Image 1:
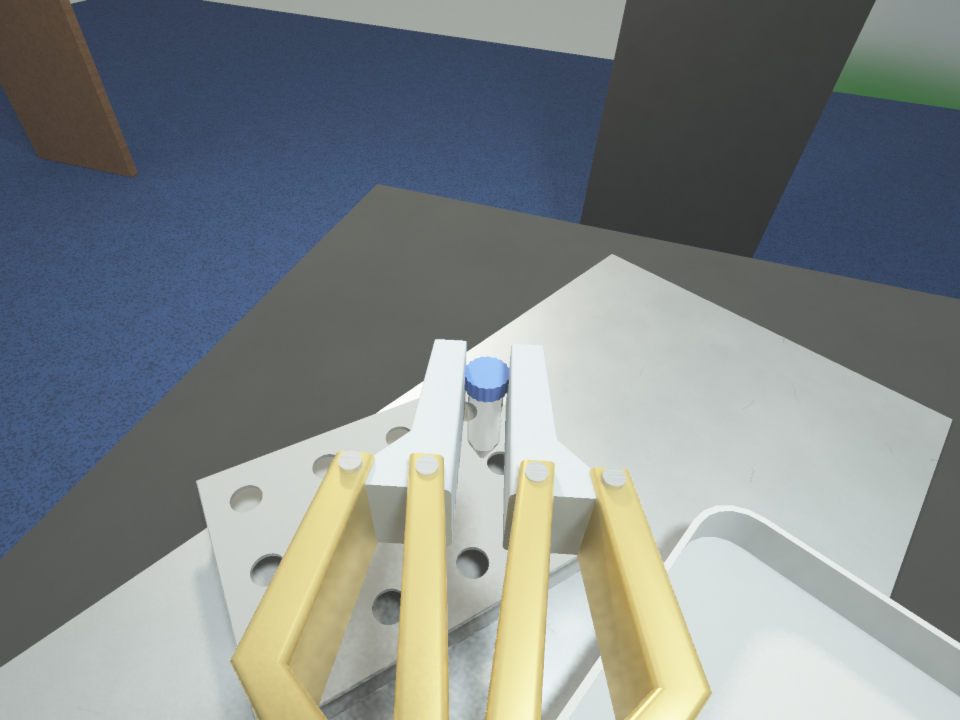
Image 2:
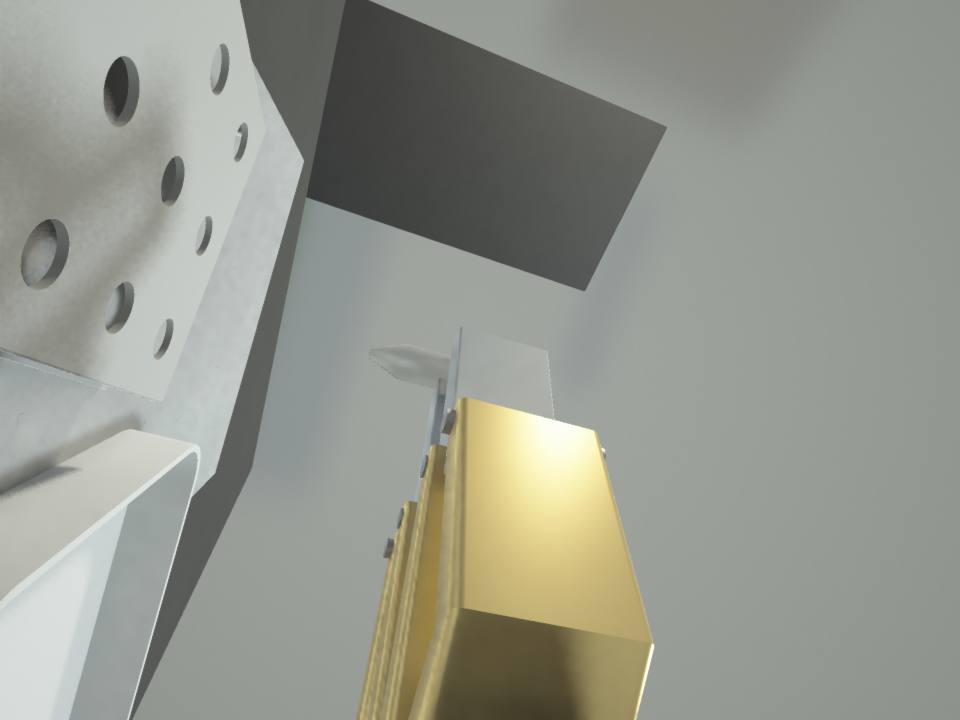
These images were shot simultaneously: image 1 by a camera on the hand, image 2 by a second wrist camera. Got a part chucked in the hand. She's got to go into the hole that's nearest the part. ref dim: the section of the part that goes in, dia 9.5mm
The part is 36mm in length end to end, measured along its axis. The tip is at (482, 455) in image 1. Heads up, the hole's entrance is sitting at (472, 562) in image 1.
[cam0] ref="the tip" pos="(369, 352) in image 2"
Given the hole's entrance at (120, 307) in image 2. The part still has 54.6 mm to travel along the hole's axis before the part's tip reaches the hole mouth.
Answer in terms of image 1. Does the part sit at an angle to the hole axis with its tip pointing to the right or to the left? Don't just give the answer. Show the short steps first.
Tip at (482, 455)
30 mm back along its center line: (486, 387)
If it were straight, that would be at (489, 387)
The difference has a component of 3.0 px to the left
At about 3.78 px/mm, that's 3.0 / 3.78 = 0.8 mm
Its tail end leans asin(0.8 / 30) = 2° that way, so its tip points to the right
=> right
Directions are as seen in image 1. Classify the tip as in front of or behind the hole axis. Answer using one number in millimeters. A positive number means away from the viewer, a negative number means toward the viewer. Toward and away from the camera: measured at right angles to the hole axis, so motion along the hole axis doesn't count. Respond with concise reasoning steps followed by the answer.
Image 1: tip at (482, 455), hole at (472, 562)
Image 2: tip at (369, 352), hole at (120, 307)
Let g be the gap along the axis, d the offset away from image 1's camera, and s the offset to the right in image 1
s ≈ -0.5 mm
In image 1 it looks 30.5 mm out along the axis: 0.43 g + 0.9 d = 30.5
In image 2 it looks 52.5 mm out along the axis: 0.93 g + 0.26 d + 0.27 s = 52.5
Solving: g = 54.4 mm, d = 7.9 mm
=> 7.9
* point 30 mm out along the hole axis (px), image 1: (477, 519)
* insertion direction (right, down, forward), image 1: [-0.06, 0.72, 0.69]
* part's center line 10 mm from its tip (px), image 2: (408, 363)
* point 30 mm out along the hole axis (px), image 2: (259, 346)
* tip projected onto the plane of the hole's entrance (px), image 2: (137, 286)
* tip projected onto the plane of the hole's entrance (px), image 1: (473, 542)
